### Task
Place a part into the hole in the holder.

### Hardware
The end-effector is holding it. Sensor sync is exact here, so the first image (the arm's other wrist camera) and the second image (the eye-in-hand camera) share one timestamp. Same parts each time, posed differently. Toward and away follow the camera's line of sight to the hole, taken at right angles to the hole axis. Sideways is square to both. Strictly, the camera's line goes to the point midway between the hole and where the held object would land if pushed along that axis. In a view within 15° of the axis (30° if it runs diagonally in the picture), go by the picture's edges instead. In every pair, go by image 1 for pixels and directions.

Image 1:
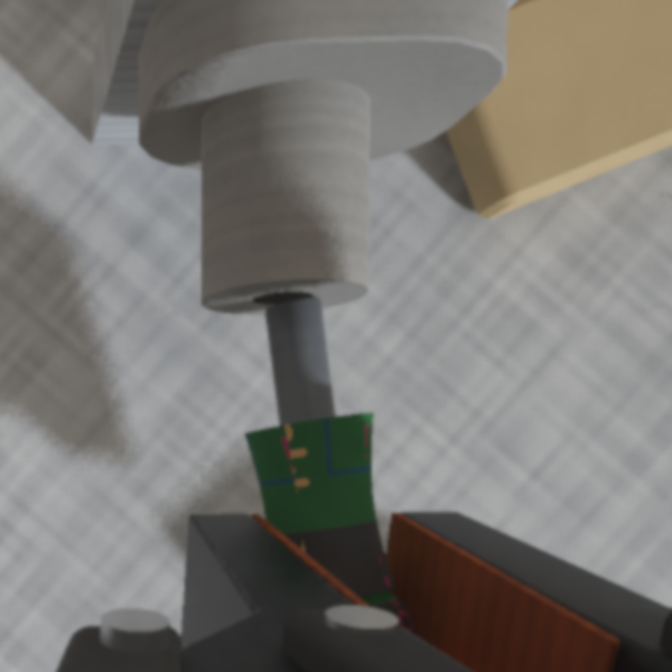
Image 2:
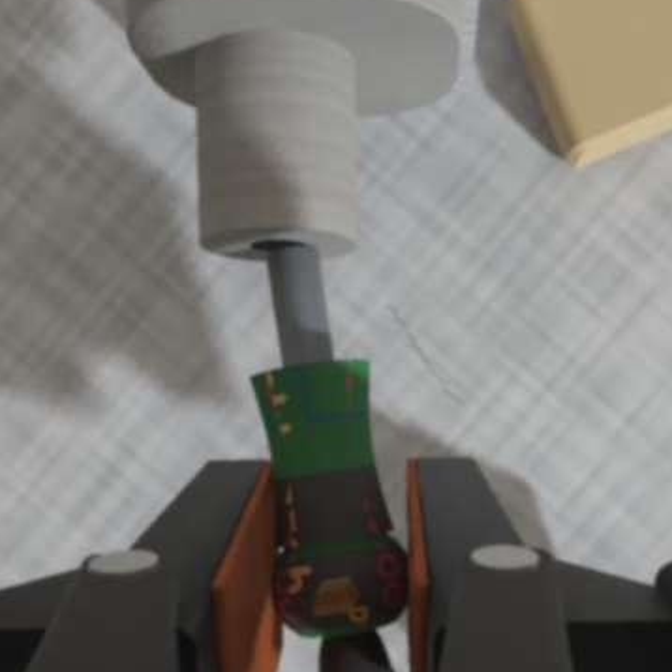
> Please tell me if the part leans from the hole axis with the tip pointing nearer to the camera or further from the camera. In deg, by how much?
nearer, 2.6°
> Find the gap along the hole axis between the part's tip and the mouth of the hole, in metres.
0.0005 m

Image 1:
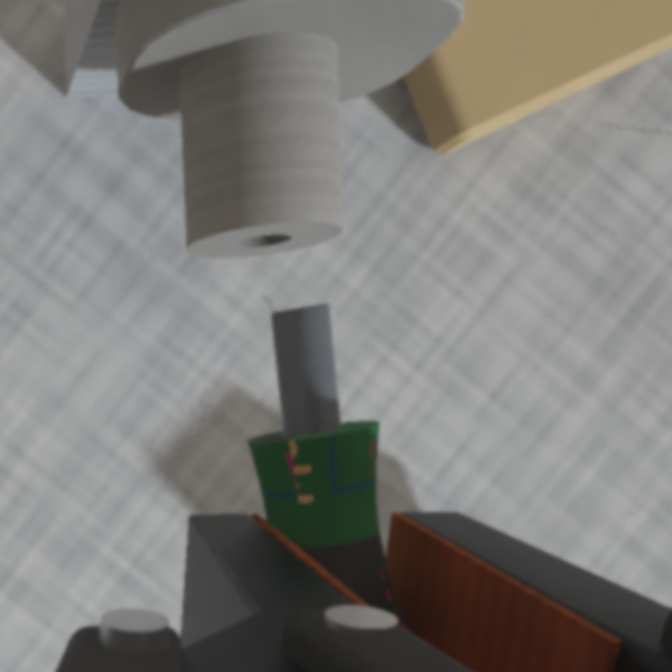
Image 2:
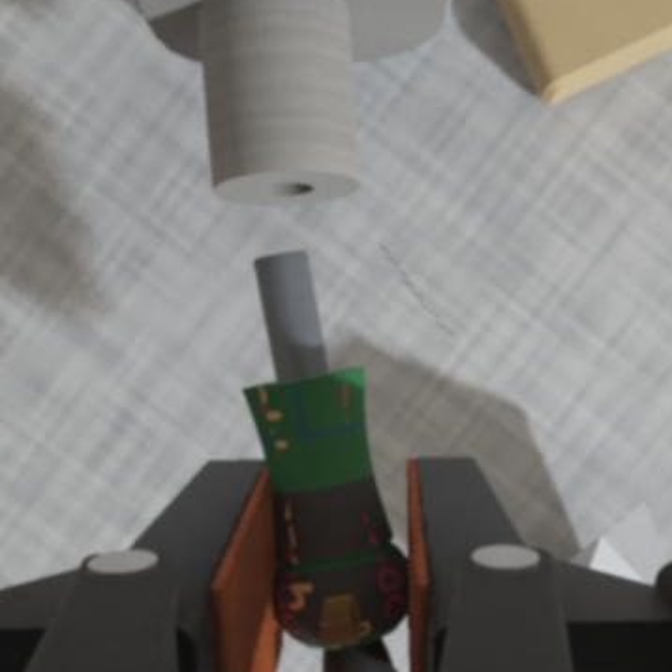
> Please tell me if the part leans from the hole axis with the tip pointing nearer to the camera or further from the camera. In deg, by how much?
nearer, 6.8°
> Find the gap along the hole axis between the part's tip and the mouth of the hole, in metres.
0.0088 m

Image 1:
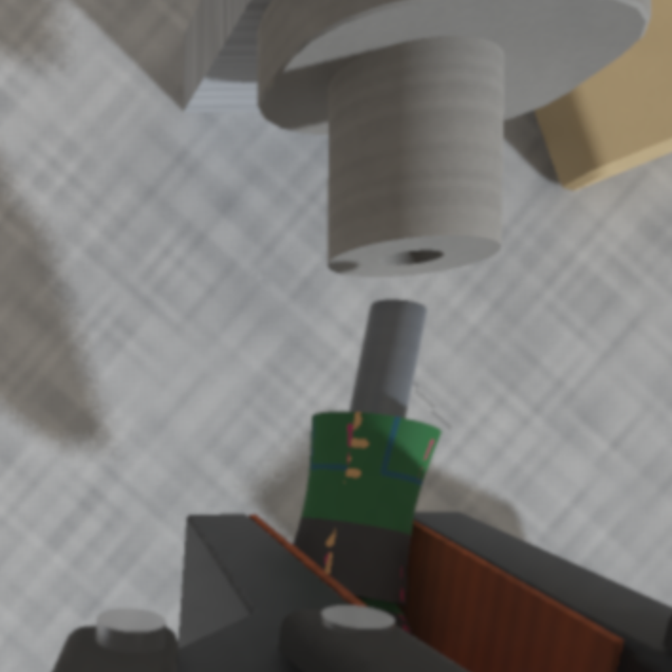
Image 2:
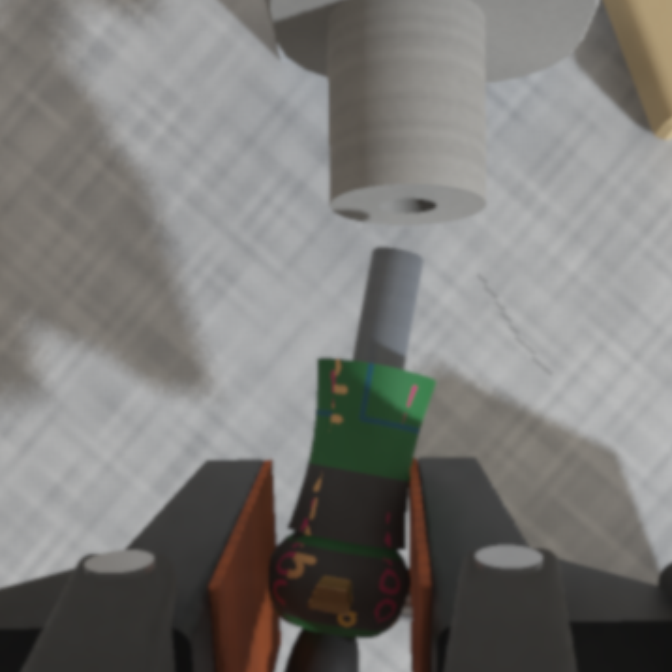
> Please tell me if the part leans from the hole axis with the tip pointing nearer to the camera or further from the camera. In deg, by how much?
further, 4.8°
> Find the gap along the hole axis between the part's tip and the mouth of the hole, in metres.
0.0048 m
